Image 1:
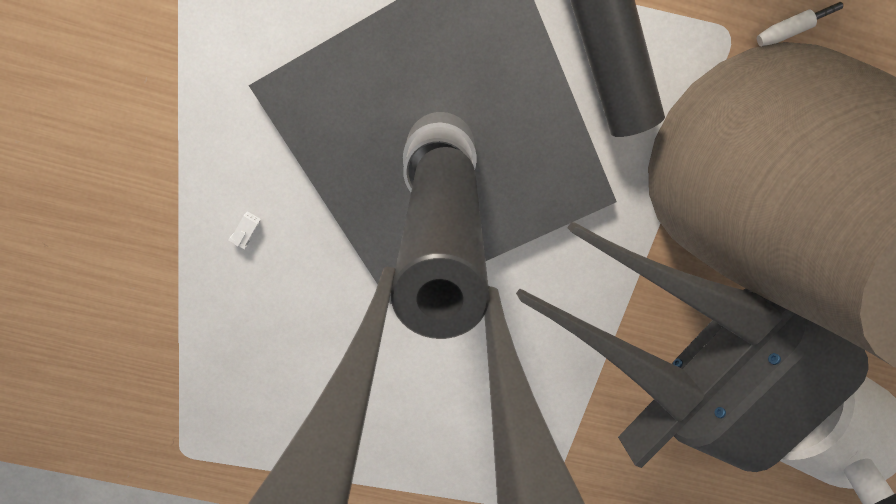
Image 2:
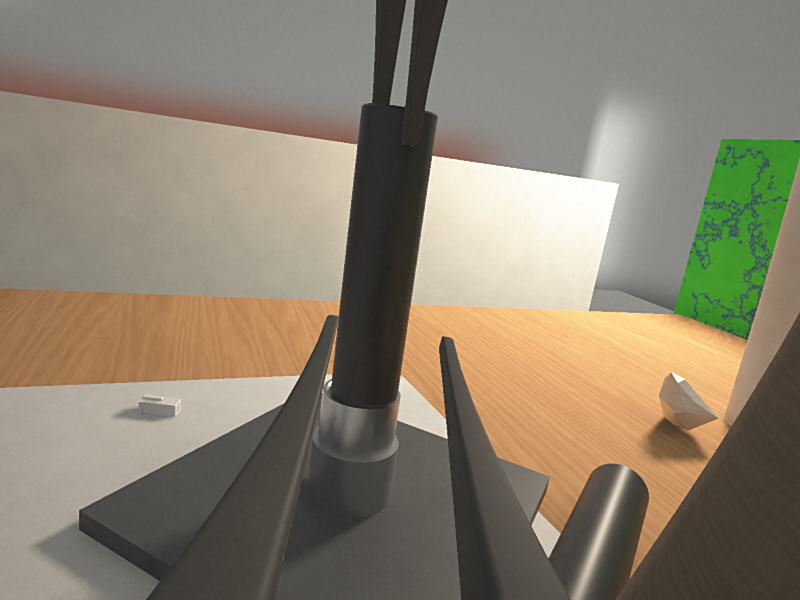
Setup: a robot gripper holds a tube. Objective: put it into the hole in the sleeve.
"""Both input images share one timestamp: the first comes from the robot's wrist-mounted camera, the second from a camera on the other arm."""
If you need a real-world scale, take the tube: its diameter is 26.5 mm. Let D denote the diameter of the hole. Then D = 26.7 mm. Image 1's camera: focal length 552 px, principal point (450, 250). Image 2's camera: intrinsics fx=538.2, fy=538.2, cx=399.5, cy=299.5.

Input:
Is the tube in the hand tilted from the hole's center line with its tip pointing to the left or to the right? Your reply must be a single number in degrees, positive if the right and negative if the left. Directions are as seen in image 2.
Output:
0
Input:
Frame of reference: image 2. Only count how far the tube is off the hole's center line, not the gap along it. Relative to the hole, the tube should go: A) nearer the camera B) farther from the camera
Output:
B
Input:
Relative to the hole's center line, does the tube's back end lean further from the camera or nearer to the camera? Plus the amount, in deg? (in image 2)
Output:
0°
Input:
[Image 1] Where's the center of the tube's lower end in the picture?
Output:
(445, 176)
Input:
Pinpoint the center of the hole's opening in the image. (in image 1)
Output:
(438, 172)
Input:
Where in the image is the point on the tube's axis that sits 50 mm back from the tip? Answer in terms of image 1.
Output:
(443, 220)
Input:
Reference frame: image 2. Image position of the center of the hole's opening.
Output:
(362, 391)
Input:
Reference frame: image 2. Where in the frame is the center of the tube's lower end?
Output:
(364, 389)
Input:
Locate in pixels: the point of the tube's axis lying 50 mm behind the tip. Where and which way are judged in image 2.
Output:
(380, 265)
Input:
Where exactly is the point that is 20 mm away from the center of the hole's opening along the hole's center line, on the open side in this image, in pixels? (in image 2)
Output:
(368, 344)
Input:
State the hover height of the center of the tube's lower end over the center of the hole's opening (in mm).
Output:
2.1 mm
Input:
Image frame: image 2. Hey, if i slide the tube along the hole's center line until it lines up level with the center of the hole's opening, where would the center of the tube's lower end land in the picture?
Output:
(363, 394)
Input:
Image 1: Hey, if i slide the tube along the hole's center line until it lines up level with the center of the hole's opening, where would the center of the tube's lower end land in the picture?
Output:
(445, 175)
